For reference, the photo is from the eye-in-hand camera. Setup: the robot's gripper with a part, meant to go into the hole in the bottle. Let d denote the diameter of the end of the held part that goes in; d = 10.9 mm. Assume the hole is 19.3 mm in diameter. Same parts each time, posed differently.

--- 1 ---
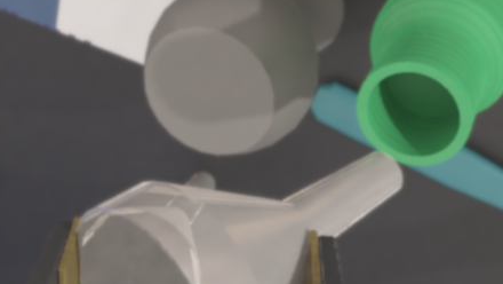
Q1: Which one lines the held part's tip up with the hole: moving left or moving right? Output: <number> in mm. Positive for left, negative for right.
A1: -0.3
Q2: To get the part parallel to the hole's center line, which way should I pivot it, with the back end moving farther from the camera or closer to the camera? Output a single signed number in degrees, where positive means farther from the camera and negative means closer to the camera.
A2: -11
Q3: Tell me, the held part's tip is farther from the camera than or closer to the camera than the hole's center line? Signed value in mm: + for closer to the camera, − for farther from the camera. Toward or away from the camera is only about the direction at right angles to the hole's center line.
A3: -7.9
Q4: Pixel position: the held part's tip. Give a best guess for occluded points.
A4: (385, 171)
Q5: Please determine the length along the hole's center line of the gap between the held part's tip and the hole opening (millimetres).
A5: 11.4 mm

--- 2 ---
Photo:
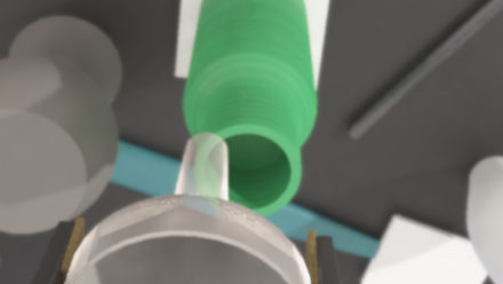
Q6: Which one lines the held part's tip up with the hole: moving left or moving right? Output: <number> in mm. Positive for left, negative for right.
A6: -9.2
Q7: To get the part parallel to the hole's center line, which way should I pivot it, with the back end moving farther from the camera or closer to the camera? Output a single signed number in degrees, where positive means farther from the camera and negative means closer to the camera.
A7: 0
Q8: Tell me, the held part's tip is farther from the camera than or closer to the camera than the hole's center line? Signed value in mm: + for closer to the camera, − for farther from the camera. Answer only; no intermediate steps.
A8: +8.9
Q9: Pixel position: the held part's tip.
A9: (206, 150)
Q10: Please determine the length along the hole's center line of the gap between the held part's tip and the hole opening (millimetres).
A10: 7.8 mm

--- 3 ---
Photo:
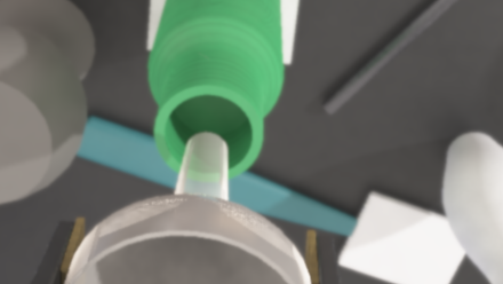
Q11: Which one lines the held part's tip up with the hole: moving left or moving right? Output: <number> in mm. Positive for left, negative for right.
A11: 0.0
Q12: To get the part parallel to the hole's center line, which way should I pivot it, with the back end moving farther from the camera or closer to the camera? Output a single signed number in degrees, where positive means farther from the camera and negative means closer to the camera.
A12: 0
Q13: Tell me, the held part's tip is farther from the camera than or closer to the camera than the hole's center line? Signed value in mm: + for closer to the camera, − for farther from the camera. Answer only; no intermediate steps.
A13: 0.0
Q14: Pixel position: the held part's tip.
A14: (206, 150)
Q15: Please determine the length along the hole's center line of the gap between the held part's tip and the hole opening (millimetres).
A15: 7.2 mm

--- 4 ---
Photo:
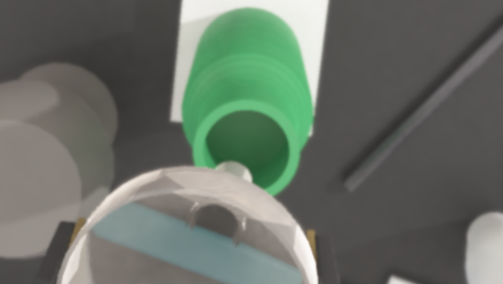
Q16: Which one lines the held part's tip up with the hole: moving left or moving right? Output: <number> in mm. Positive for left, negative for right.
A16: -3.0
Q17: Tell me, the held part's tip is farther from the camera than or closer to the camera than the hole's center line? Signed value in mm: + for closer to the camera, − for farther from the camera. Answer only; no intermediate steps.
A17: -3.5
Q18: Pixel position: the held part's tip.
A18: (231, 181)
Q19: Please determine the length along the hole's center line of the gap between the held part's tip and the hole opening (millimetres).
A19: 10.0 mm

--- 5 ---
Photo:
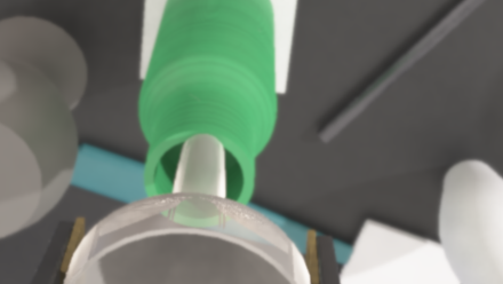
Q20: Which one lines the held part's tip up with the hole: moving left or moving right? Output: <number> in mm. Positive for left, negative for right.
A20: +0.2
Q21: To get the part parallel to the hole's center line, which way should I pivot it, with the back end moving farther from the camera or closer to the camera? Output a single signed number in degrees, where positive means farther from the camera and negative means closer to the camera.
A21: +1
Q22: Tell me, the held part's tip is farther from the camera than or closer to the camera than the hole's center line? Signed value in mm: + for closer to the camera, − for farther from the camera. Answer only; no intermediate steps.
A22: +7.0
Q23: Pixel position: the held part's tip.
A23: (203, 152)
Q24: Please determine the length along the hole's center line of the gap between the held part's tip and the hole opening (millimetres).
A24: 0.5 mm

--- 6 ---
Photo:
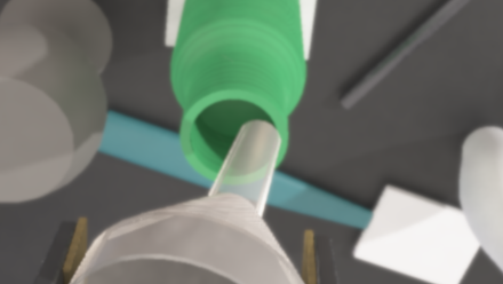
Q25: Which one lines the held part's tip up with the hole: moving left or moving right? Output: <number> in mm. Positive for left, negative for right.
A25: +5.6
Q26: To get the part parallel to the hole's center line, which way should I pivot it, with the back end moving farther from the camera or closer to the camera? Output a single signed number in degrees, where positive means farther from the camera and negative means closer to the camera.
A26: -6
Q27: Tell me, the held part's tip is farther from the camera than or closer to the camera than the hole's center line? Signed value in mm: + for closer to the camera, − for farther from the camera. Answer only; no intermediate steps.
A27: +5.4
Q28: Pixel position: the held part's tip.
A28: (259, 138)
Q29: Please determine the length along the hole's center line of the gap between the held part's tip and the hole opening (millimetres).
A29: 9.0 mm

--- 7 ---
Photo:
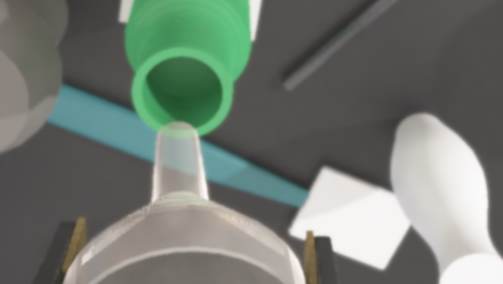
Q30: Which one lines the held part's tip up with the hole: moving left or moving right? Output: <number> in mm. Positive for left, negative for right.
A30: +0.1
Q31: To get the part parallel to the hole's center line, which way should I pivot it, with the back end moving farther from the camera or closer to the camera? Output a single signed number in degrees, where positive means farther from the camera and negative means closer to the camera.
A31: -4
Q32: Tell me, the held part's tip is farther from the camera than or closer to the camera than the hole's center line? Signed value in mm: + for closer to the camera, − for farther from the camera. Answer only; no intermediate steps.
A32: +2.3
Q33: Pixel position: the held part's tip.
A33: (177, 139)
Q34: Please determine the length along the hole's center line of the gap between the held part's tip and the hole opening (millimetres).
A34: 26.6 mm

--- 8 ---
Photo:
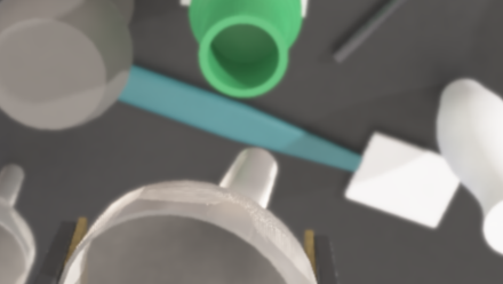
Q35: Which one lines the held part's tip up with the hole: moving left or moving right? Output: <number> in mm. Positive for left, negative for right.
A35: +4.0
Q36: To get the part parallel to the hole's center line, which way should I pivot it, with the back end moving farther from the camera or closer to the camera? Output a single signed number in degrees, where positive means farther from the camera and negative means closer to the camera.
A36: +5
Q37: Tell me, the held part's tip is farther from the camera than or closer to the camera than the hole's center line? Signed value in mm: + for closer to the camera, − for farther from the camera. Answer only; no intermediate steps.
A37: -0.1
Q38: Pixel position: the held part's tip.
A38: (256, 166)
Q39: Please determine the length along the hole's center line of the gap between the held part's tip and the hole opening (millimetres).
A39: 57.7 mm
